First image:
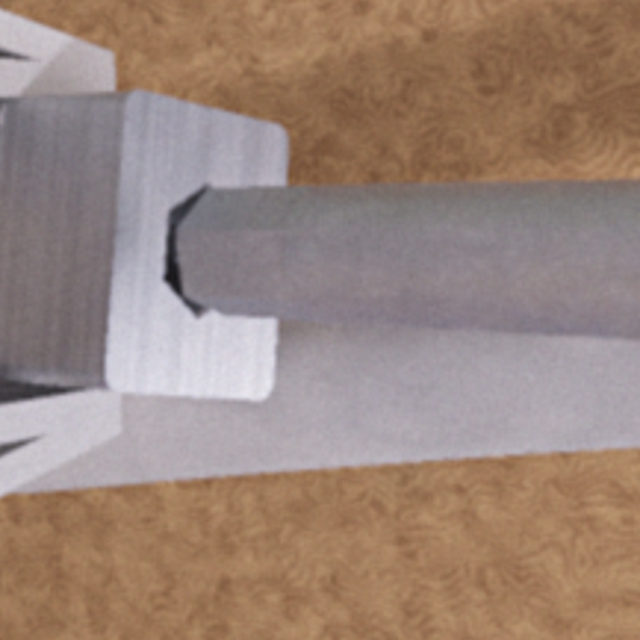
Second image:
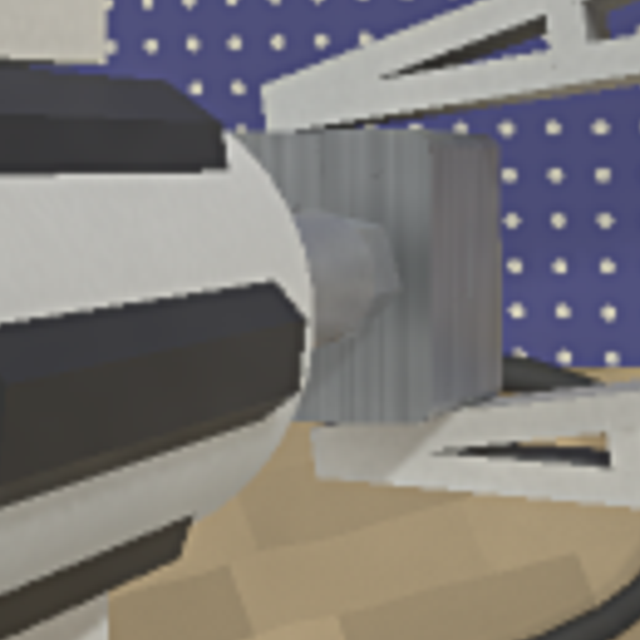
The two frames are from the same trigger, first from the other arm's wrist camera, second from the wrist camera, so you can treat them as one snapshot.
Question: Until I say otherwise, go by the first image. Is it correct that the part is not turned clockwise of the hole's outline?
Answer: Yes
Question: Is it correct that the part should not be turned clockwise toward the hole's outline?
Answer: No
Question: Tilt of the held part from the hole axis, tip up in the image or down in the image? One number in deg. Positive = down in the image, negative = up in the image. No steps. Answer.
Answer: 0.6
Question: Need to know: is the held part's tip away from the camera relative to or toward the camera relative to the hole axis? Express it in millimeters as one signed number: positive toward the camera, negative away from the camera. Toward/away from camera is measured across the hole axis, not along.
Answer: 5
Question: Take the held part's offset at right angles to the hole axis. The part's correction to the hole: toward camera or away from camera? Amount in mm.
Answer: Away from camera, 5 mm.
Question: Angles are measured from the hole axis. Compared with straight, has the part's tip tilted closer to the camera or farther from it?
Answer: Farther from the camera.
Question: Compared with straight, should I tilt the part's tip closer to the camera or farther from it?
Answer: Closer to the camera.
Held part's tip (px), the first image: (210, 252)
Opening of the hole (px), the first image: (202, 250)
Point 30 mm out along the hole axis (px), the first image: (582, 262)
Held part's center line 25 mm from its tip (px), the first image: (528, 257)
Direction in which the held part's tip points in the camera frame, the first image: [-0.69, 0.03, 0.72]
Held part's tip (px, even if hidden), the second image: (342, 272)
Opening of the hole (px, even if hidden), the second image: (297, 276)
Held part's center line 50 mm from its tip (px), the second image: (136, 306)
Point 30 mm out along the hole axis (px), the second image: (166, 290)
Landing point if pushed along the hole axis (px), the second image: (357, 271)
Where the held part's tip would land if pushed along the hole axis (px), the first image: (163, 250)
